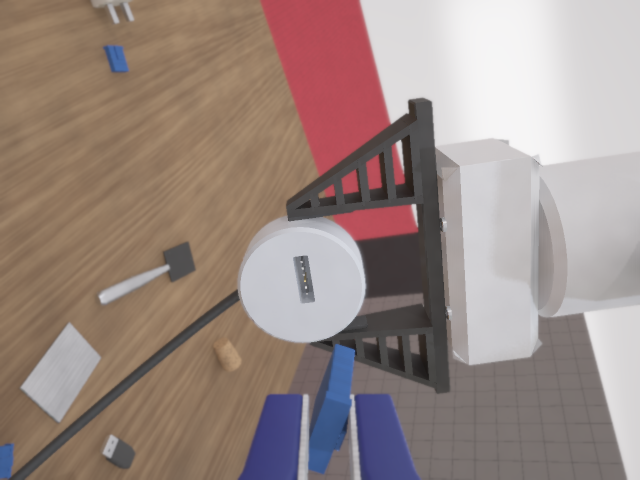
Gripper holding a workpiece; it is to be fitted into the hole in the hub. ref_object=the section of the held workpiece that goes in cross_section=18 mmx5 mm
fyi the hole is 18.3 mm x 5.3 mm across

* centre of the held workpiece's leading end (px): [334, 375]
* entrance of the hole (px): [304, 279]
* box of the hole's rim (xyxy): [292, 255, 315, 303]
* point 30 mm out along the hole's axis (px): [300, 323]
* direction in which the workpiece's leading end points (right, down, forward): [0.12, -0.36, 0.93]
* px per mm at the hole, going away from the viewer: 2.6
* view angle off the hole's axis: 25.3°
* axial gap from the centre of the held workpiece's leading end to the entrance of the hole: 57 mm
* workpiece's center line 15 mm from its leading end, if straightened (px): [335, 416]
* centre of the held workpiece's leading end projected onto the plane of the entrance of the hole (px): [332, 276]

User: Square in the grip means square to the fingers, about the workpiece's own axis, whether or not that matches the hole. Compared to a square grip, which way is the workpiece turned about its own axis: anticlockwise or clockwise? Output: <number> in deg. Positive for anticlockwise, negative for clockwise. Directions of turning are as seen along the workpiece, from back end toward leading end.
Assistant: -17.2

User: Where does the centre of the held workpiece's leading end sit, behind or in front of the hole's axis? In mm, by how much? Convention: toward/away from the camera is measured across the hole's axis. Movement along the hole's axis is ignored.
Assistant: in front, 2 mm

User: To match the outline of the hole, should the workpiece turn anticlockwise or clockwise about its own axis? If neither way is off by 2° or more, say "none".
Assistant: anticlockwise

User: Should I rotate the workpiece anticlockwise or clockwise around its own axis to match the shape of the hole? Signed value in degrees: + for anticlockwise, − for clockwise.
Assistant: +24.7

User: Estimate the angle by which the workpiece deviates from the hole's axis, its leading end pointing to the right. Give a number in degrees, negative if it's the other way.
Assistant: +6.3

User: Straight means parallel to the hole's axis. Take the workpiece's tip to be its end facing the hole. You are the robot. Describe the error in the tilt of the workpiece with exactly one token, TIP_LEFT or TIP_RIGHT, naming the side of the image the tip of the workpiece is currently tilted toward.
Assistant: TIP_RIGHT

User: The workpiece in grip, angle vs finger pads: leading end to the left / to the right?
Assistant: right

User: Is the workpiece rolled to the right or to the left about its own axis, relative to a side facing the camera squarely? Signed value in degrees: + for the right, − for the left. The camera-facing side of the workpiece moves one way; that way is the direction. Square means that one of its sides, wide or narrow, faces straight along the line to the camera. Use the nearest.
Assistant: +9.7
